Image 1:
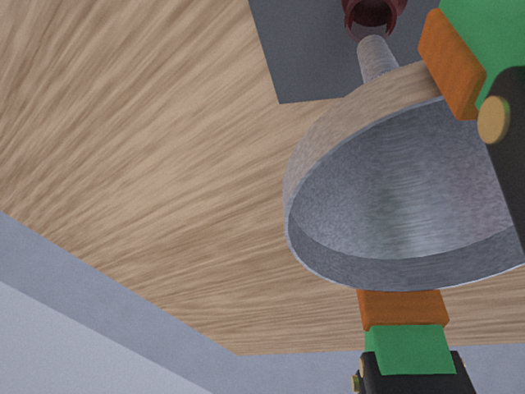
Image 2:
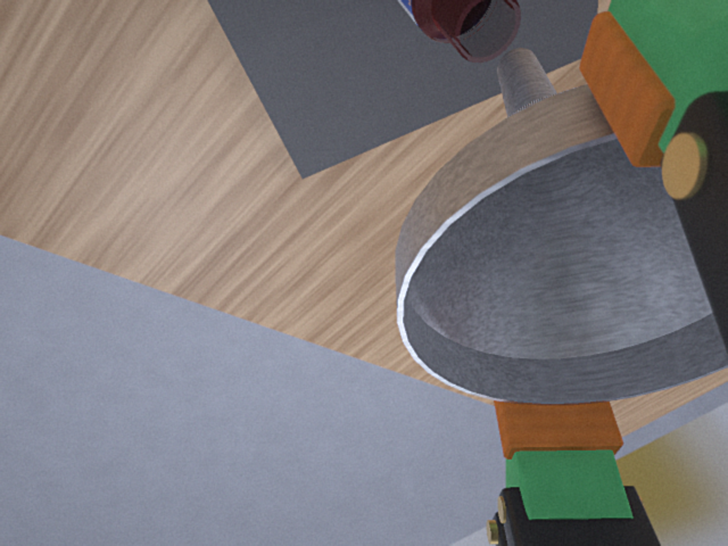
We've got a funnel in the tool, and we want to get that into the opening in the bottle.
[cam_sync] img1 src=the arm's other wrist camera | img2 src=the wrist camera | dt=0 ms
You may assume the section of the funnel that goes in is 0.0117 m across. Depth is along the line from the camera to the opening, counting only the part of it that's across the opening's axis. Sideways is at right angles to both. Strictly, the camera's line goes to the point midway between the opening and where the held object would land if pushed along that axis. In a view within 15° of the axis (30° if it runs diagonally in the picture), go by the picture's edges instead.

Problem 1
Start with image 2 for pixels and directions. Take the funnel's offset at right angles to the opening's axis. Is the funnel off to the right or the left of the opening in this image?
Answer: The left

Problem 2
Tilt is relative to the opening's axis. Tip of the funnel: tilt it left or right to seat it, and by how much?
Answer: Left by 10.3°

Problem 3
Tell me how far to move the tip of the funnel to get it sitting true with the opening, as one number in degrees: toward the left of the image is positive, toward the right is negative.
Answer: 10.3°
